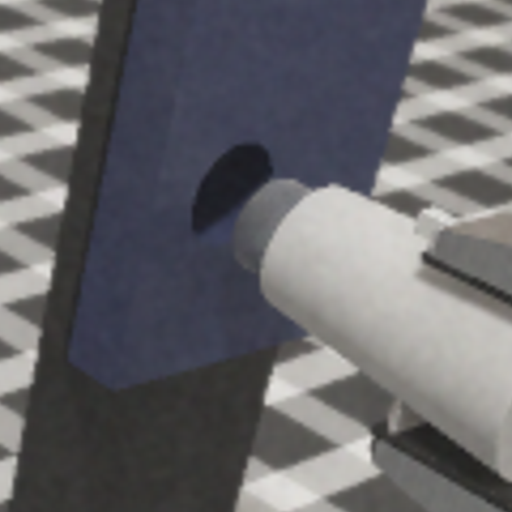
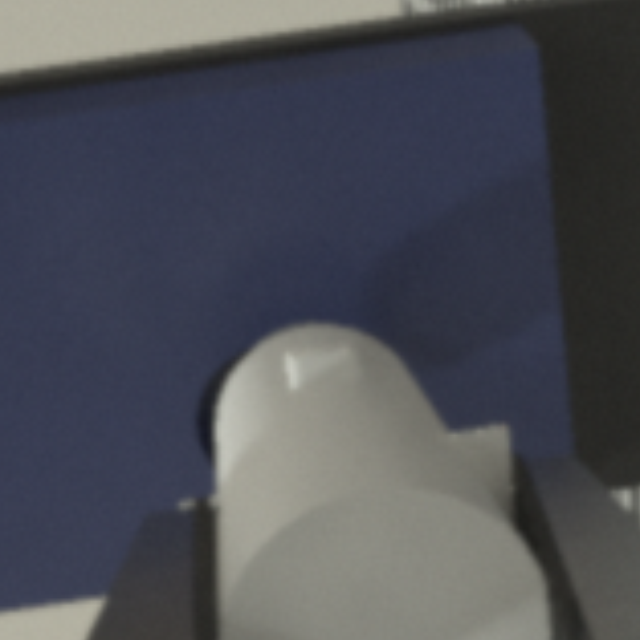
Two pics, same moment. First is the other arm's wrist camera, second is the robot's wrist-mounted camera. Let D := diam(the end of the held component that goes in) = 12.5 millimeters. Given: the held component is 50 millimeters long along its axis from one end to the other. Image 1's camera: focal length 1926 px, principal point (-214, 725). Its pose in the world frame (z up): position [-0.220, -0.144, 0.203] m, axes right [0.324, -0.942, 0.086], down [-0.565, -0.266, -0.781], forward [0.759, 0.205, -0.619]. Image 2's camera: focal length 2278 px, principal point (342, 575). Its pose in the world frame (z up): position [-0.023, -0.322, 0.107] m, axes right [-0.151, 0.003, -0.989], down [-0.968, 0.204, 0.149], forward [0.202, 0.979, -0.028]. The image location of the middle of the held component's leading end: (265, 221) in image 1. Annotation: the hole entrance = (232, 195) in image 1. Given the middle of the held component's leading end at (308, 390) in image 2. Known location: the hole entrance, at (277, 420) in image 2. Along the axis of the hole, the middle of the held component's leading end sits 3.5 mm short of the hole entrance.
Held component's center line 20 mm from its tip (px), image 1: (377, 288)
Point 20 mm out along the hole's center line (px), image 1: (344, 255)
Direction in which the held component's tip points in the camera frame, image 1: [-0.56, -0.57, 0.60]
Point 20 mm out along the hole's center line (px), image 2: (293, 508)
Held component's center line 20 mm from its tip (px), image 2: (335, 476)
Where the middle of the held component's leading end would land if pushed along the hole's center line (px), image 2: (305, 376)
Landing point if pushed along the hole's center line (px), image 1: (246, 211)
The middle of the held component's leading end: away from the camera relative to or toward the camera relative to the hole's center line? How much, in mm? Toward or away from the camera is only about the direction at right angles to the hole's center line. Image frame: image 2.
3.5 mm toward
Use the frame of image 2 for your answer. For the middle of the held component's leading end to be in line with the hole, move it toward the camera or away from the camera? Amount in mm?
3.5 mm away
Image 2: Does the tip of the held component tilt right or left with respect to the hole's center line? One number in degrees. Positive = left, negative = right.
2
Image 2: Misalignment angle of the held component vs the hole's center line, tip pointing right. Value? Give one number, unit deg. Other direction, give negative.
-2
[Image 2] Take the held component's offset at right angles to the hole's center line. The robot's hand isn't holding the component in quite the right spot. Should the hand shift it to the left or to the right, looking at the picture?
It should shift it to the left.
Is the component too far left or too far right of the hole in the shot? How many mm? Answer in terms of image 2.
Right, 3.1 mm
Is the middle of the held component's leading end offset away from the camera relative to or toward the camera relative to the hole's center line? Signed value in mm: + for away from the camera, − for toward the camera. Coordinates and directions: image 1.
4.6
